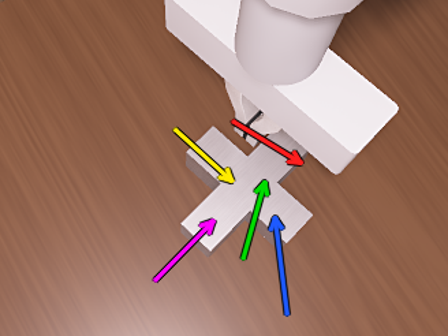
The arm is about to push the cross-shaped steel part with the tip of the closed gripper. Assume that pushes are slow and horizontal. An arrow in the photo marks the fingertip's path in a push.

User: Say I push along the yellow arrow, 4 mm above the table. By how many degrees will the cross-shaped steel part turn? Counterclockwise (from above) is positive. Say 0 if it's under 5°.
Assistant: 0
